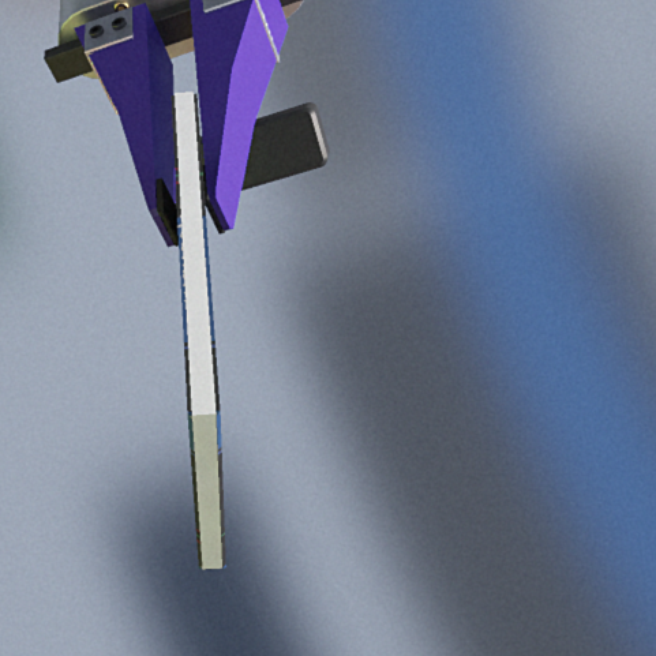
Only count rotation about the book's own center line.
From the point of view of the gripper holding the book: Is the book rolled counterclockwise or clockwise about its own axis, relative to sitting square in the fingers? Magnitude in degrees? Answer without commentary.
counterclockwise, 17°
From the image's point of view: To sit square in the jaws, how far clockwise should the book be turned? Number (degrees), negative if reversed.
-17
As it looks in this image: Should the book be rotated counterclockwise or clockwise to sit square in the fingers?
counterclockwise
